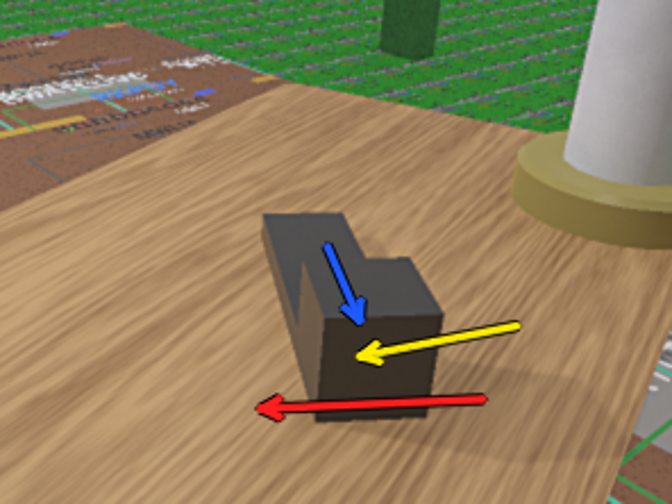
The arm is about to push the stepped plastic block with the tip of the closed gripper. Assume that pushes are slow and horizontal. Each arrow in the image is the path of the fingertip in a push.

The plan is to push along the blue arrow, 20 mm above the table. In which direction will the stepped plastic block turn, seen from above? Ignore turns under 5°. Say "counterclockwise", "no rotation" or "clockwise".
no rotation
